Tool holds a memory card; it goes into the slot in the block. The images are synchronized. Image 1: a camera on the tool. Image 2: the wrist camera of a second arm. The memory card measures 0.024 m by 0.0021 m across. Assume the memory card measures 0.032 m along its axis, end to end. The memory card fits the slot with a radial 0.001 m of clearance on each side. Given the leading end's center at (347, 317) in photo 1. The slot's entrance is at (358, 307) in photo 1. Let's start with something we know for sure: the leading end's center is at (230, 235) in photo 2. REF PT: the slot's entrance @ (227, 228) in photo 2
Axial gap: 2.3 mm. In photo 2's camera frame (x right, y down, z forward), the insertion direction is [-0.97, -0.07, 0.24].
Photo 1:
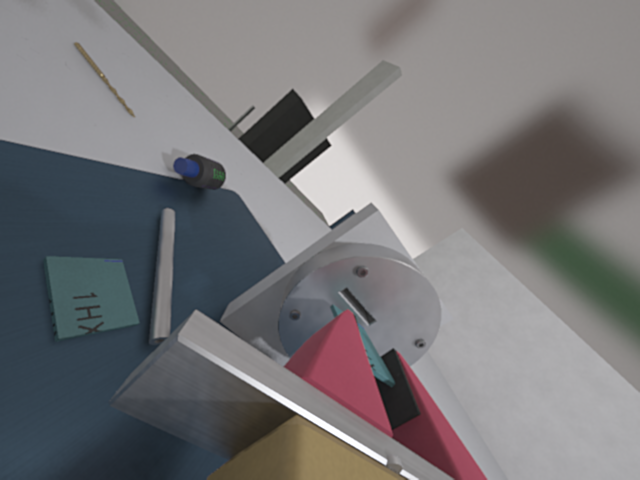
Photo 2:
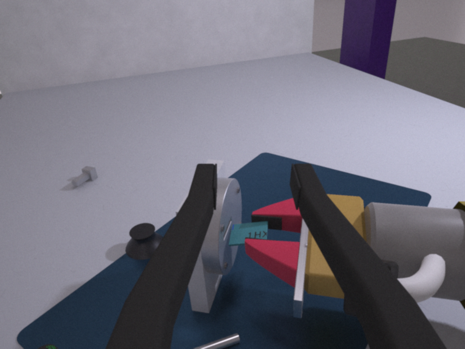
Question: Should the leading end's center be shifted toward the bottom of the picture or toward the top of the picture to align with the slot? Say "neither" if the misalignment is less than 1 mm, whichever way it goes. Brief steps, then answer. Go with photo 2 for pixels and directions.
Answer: Leading end at (230, 235), slot at (227, 228)
Gap along the axis ≈ 2.3 mm
Pushed straight in, it lands at (228, 234)
Its miss has a component of 6.5 px toward the bottom of the picture
Scale that way ≈ 1.17 px/mm
Offset = 6.5 / 1.17 = 5.6 mm
=> Up
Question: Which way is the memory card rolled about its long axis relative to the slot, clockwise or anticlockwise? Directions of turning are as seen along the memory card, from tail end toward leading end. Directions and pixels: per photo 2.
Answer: Anticlockwise
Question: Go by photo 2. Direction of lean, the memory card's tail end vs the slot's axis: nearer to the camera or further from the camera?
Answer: Nearer
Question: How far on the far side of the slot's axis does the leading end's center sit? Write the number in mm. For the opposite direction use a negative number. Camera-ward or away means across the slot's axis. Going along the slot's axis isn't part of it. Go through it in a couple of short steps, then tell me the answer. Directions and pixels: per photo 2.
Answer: Photo 2: leading end at (230, 235), slot at (227, 228)
Photo 1: leading end at (347, 317), slot at (358, 307)
Let g be the gap along the axis, d the offset away from photo 2's camera, and s the offset downward in photo 2
s ≈ 5.5 mm
In photo 2 it looks 3.2 mm out along the axis: 0.97 g + 0.23 d = 3.2
In photo 1 it looks 3.4 mm out along the axis: 0.65 g + 0.72 d - 0.24 s = 3.4
Solving: g = 2.2 mm, d = 4.6 mm
=> +4.6
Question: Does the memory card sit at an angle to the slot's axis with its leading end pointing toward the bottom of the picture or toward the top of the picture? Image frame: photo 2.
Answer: Down
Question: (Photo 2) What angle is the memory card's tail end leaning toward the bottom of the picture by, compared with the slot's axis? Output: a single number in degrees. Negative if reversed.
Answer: -11
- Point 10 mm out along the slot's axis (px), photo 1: (362, 321)
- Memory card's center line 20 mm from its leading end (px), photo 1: (362, 348)
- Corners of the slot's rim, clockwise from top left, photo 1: (339, 292), (346, 288), (375, 321), (368, 325)
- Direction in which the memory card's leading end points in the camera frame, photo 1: [-0.22, -0.32, 0.92]
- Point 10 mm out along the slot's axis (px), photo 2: (239, 229)
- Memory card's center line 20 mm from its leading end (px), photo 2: (253, 233)
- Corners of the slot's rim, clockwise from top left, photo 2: (231, 217), (231, 221), (224, 240), (223, 236)
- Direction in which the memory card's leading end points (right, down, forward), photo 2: [-0.96, 0.13, 0.26]
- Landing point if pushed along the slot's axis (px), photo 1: (346, 314)
